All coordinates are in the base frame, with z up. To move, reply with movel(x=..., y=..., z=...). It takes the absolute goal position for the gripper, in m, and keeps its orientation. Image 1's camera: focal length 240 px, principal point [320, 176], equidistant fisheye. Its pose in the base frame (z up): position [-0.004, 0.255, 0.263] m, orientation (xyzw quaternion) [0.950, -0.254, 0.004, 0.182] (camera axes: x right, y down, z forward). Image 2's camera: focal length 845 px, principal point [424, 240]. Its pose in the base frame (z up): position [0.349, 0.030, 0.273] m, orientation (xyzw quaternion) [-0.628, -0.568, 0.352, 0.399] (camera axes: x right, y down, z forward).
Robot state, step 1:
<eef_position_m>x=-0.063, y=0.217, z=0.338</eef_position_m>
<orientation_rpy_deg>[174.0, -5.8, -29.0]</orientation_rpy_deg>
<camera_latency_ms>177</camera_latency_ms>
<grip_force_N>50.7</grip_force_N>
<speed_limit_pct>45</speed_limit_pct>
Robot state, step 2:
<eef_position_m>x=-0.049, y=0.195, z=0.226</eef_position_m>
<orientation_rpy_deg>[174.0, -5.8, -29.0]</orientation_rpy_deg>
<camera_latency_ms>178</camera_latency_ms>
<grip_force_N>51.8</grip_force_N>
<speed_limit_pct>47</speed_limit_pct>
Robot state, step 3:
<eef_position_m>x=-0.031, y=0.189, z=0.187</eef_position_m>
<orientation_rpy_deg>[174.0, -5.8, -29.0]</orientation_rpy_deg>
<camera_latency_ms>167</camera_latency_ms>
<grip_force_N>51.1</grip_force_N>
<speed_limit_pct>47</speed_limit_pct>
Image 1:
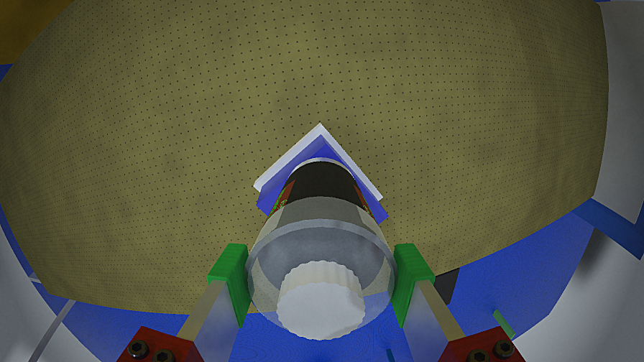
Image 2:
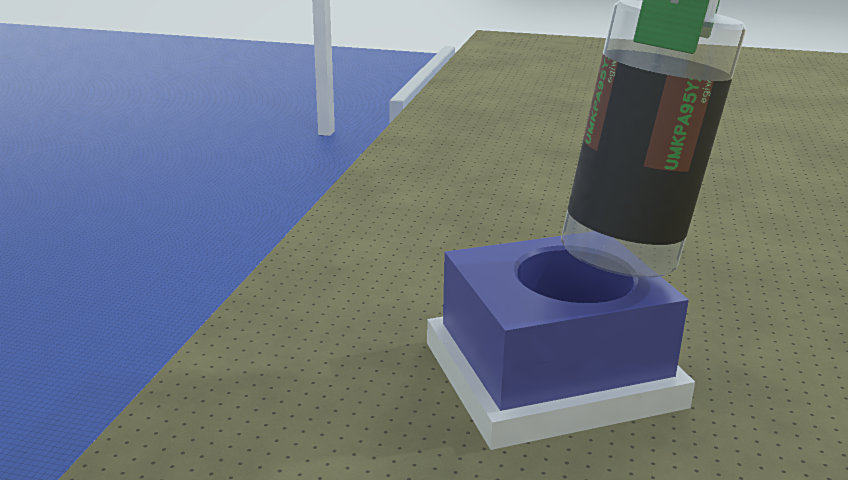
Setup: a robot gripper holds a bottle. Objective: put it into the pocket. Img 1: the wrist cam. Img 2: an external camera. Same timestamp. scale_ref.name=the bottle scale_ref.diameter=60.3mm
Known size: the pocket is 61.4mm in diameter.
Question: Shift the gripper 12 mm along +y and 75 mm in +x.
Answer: movel(x=0.044, y=0.201, z=0.187)

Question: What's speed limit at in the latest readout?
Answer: 47%

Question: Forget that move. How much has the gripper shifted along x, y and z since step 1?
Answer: x=0.032, y=-0.028, z=-0.151
